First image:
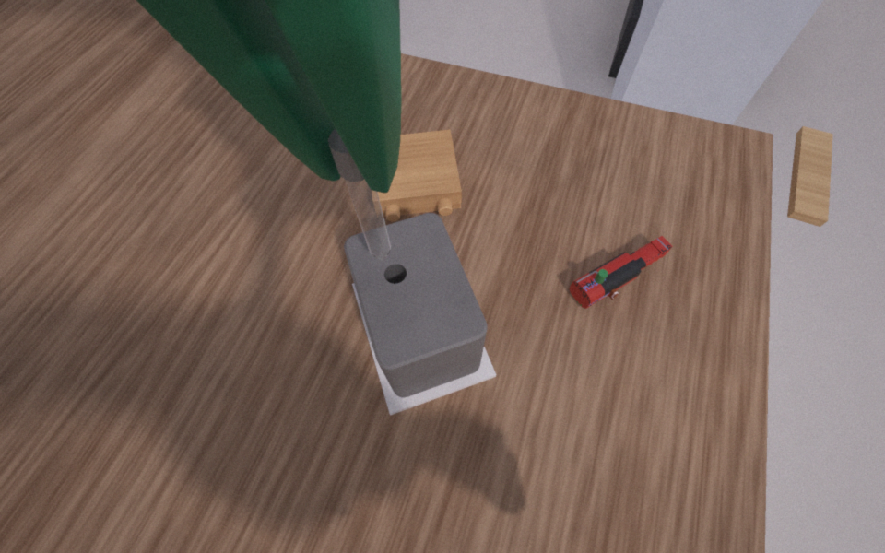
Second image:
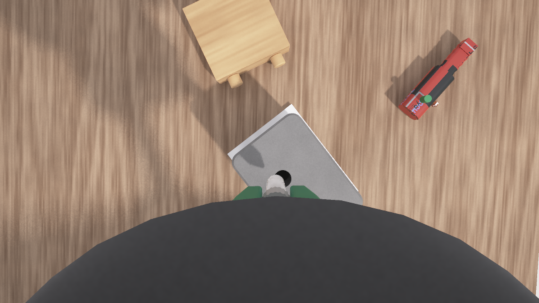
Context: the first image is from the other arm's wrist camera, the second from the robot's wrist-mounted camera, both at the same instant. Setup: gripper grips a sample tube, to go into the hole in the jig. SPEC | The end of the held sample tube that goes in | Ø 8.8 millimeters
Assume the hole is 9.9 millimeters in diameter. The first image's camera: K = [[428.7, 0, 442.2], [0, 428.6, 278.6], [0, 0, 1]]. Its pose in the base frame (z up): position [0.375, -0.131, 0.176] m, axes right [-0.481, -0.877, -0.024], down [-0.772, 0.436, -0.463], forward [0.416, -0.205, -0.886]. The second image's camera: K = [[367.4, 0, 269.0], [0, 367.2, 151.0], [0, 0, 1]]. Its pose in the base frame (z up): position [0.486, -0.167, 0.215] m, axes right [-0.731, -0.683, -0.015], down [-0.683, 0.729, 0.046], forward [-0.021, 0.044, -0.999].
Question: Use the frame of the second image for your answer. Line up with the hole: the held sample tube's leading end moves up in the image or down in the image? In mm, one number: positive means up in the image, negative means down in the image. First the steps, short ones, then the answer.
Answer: Tip at (275, 181), hole at (282, 178)
Gap along the axis ≈ 11.2 mm
Pushed straight in, it lands at (275, 178)
Its miss has a component of 0.0 px up in the image
Scale that way ≈ 1.78 px/mm
Offset = 0.0 / 1.78 = 0.0 mm
Answer: 0.0
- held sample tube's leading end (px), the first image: (383, 258)
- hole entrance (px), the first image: (395, 273)
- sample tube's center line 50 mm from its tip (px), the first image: (359, 178)
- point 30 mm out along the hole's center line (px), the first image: (385, 235)
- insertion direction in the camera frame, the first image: [0.02, 0.46, 0.89]
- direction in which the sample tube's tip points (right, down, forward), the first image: [0.02, 0.45, 0.89]
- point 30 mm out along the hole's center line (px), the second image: (284, 186)
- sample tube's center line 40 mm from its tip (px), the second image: (275, 194)
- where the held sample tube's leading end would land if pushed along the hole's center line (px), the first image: (386, 271)
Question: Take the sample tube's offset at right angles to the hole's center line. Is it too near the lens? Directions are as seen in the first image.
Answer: No
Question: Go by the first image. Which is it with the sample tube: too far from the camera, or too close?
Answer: Too far from the camera, 2.3 mm.
